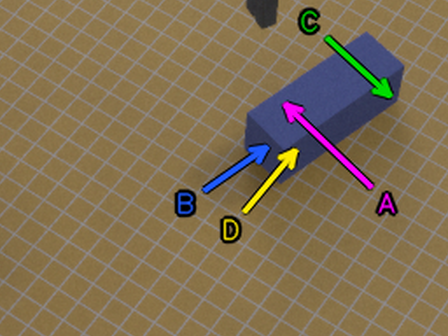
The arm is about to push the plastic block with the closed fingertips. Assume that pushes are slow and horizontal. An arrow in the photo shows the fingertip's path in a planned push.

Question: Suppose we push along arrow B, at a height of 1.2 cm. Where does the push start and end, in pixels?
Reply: From (205, 189) to (266, 147)

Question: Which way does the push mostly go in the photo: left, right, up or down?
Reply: right

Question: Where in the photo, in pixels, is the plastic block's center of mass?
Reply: (323, 106)

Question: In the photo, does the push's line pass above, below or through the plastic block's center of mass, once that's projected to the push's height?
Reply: Through it

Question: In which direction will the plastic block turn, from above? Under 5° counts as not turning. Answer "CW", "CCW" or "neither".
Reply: neither
